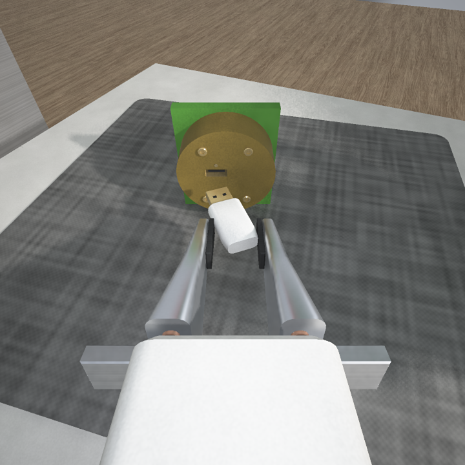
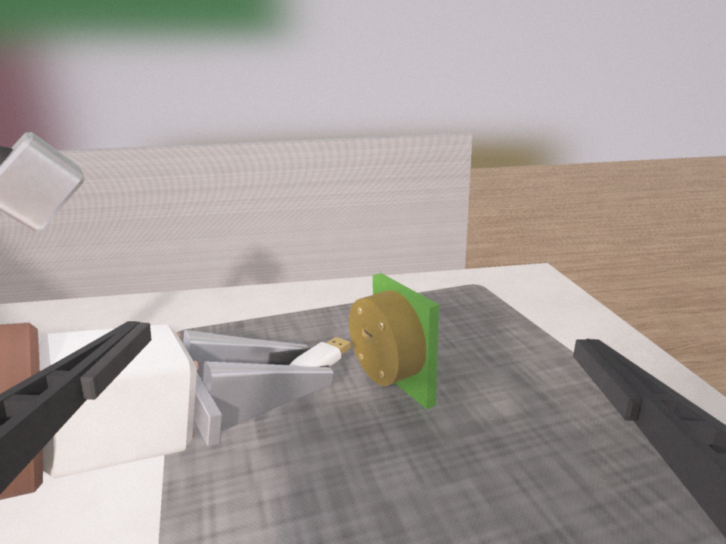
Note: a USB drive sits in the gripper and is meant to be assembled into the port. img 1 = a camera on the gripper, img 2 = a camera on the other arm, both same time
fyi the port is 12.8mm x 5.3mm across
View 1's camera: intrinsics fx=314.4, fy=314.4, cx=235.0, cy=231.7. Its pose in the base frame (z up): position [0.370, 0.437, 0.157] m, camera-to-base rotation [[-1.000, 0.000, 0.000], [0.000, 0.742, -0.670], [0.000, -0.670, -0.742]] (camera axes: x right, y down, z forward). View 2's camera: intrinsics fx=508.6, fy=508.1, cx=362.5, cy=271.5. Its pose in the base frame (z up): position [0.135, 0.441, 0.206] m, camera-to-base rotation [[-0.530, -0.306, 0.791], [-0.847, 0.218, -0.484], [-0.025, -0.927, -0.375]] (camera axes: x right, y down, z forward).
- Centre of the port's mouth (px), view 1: [216, 173]
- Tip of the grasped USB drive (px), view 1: [216, 192]
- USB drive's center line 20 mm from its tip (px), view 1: [229, 216]
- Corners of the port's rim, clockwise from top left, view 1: [205, 169], [227, 169], [227, 176], [205, 176]
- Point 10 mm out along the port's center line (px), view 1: [215, 184]
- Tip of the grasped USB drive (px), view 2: [343, 342]
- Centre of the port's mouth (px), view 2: [367, 335]
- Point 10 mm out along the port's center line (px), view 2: [354, 339]
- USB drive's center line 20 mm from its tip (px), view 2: [322, 356]
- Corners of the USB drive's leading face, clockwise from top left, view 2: [335, 336], [350, 341], [350, 348], [336, 342]
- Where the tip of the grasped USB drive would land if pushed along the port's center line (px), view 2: [367, 334]
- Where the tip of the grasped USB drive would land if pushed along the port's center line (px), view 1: [217, 171]
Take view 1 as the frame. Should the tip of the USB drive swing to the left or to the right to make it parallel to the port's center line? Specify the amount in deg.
21° right
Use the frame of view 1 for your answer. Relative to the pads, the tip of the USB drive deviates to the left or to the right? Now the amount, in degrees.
21° left
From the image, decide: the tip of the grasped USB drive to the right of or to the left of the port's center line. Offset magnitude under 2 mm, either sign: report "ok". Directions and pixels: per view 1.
ok
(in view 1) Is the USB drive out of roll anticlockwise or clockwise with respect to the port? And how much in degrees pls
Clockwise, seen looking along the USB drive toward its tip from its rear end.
0°
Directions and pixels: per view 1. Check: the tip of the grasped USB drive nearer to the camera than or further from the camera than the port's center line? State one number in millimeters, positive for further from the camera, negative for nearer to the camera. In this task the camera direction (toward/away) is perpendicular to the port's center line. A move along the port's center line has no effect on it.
-1.4
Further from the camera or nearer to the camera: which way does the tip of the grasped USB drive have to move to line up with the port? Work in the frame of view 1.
Further
